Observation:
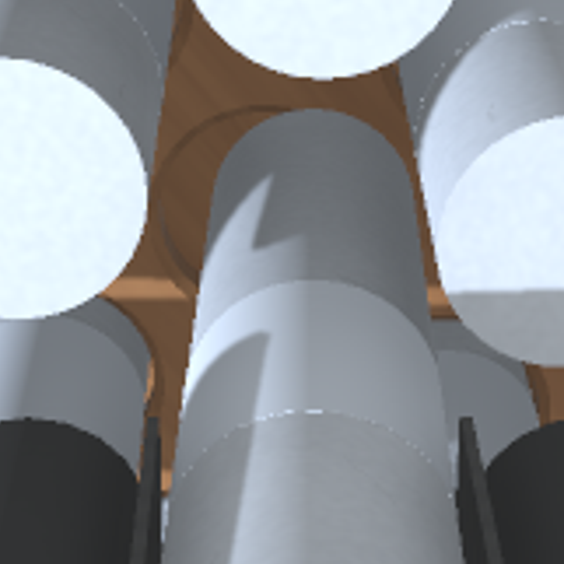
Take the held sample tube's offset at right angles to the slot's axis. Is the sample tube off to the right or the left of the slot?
It's off to the right.
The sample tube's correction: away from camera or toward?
Away from the camera.
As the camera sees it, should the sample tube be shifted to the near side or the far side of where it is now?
the far side
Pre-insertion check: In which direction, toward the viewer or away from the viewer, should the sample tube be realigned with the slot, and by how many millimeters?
Away from the viewer, 1.8 mm
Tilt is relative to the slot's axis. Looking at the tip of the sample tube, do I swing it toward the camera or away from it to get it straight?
Toward
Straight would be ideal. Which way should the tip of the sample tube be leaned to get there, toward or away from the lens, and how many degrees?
Toward the lens, 2°
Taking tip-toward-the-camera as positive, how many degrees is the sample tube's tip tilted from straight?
-2 degrees
